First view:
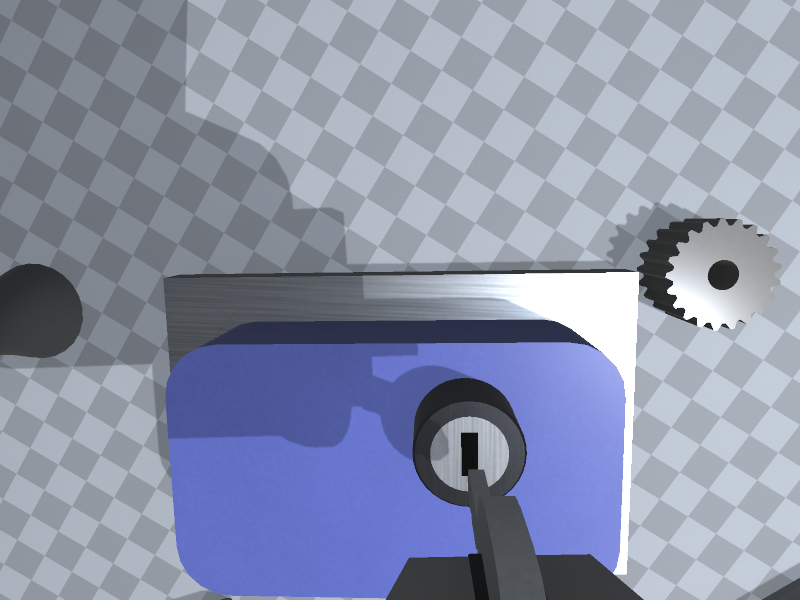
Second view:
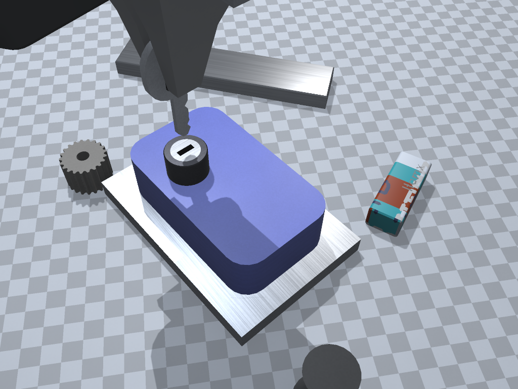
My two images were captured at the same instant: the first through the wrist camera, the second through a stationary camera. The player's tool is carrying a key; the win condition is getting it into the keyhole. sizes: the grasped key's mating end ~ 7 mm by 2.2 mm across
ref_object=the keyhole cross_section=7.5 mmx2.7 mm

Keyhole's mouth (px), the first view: (469, 454)
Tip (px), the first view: (475, 483)
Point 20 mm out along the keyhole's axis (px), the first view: (480, 516)
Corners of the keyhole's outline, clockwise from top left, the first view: (461, 432), (477, 432), (477, 475), (461, 475)
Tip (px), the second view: (184, 133)
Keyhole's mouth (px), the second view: (185, 150)
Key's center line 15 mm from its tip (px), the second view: (180, 106)
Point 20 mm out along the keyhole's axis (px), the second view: (180, 115)
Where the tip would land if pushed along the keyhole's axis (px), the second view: (186, 149)
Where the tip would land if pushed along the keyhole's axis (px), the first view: (470, 457)
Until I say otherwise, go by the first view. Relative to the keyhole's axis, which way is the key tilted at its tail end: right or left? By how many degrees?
0°
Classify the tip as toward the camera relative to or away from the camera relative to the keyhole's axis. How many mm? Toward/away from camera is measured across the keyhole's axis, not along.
Away, 0.6 mm
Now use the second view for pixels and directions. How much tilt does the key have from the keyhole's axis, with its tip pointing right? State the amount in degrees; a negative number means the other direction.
0
